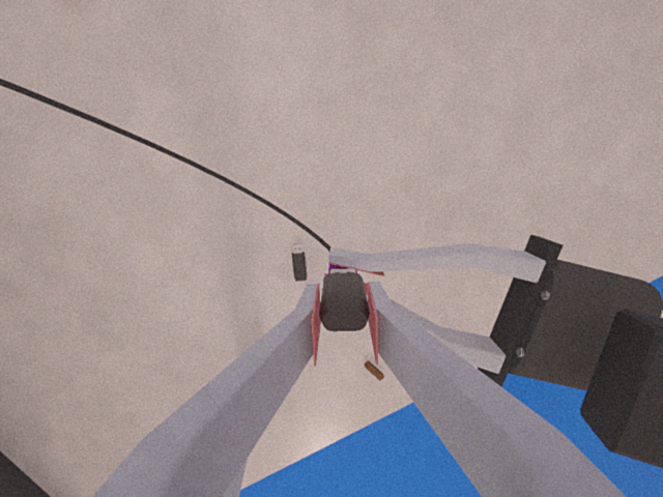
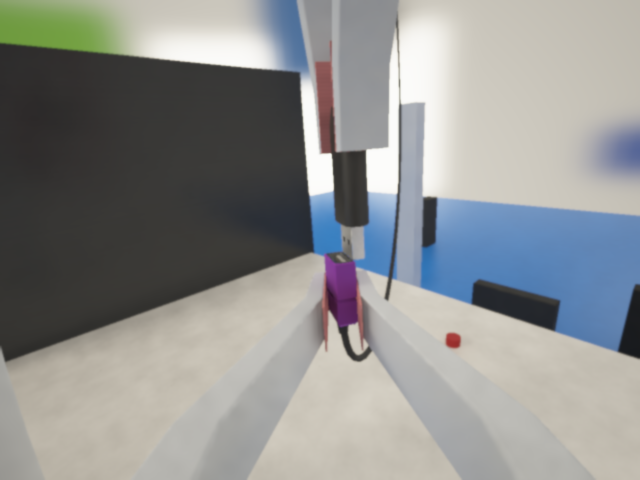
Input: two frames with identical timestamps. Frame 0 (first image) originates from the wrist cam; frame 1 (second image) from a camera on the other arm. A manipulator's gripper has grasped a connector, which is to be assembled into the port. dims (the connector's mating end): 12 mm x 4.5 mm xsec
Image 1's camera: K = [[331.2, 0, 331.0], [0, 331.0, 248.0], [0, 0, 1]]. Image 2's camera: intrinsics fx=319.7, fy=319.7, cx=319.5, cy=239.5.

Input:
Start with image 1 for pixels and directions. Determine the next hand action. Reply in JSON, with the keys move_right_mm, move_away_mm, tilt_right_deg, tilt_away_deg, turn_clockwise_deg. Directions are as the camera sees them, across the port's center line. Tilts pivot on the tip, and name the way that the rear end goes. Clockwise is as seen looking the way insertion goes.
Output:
{"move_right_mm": -0.2, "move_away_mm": 5.3, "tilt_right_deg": 0, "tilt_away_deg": 0, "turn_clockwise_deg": 0}
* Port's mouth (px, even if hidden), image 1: (343, 283)
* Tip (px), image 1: (343, 273)
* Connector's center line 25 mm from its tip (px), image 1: (343, 292)
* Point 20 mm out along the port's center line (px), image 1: (343, 299)
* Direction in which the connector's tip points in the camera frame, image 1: [0.02, -0.25, 0.97]
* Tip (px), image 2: (353, 255)
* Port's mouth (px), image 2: (338, 257)
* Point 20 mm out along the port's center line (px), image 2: (335, 202)
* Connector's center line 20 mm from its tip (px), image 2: (350, 200)
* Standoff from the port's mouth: 0.1 mm
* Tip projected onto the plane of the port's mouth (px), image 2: (353, 255)
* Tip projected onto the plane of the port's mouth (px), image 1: (343, 273)
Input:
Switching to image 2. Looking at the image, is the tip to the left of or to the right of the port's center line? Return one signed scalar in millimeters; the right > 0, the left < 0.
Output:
5.1
